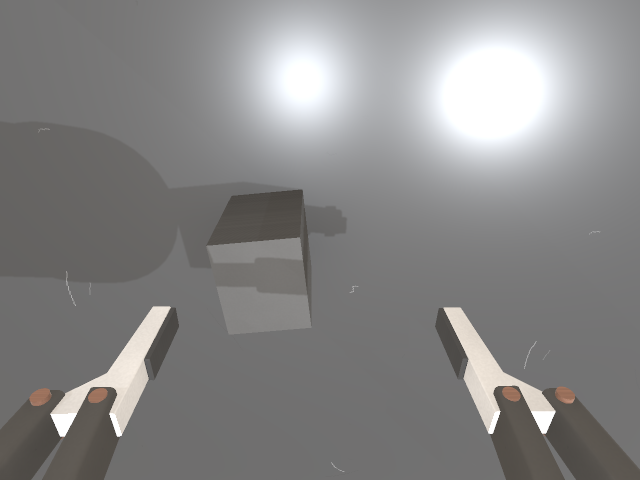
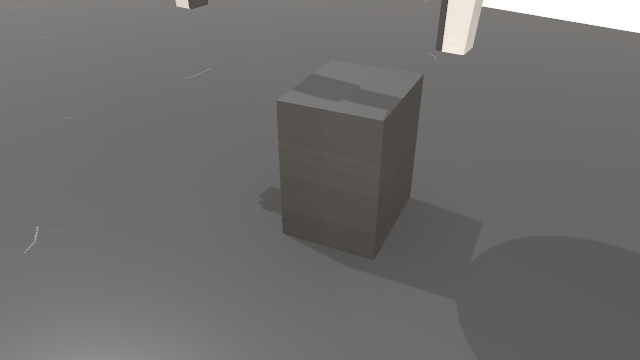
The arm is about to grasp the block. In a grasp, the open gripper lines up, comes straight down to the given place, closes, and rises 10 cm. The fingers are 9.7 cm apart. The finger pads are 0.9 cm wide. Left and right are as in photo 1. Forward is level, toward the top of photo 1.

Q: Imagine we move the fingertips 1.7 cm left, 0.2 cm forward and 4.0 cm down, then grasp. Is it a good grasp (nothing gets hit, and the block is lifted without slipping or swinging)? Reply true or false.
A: true

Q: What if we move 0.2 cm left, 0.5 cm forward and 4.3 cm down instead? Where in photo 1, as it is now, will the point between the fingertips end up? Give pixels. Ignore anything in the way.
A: [304, 249]

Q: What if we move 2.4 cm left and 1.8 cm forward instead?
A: [240, 278]
